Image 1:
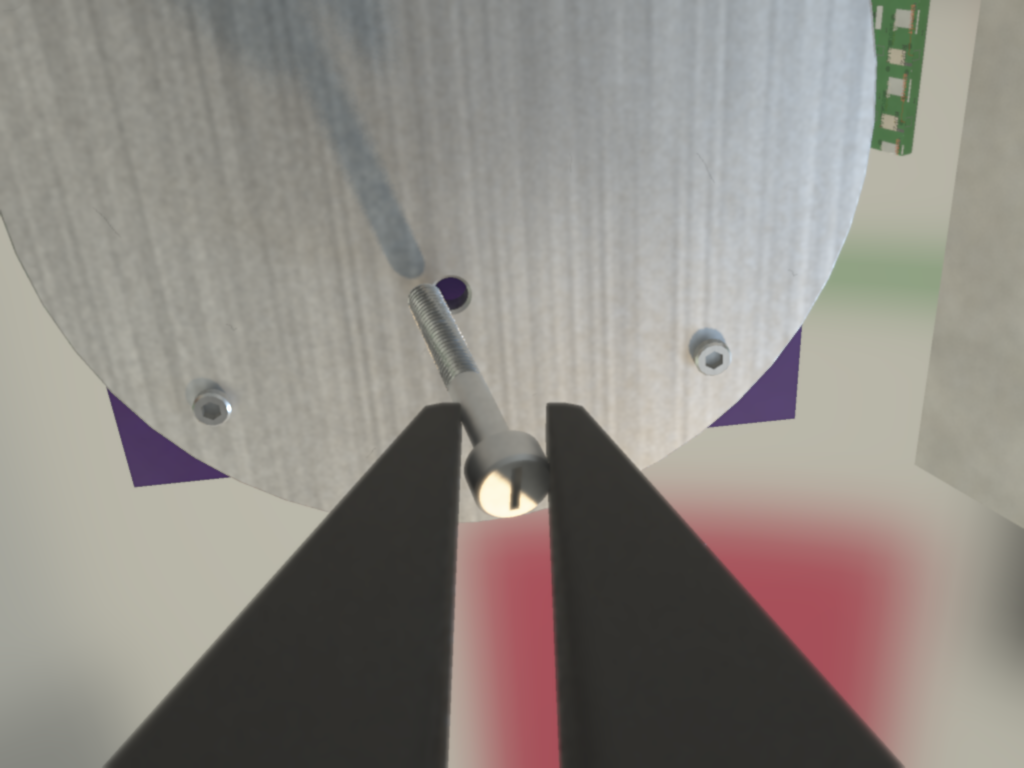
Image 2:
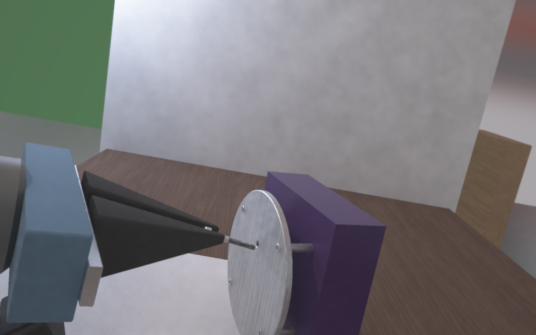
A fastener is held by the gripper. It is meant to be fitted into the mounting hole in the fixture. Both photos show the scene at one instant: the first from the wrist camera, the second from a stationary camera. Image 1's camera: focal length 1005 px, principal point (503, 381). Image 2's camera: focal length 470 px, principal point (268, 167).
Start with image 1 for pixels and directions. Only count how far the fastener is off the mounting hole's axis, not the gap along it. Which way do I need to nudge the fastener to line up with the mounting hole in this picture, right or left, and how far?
Right, 3.2 mm
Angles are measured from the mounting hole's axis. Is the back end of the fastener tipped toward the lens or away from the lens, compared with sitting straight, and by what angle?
Away from the lens, 10.8°
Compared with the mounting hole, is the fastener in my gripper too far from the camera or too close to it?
It's too close to the camera.
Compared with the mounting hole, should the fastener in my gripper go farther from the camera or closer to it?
It should go farther from the camera.
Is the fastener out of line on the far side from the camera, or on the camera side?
On the camera side, 1.1 mm.
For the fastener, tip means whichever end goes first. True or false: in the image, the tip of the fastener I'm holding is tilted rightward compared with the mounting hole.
False
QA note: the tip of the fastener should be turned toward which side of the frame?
Right
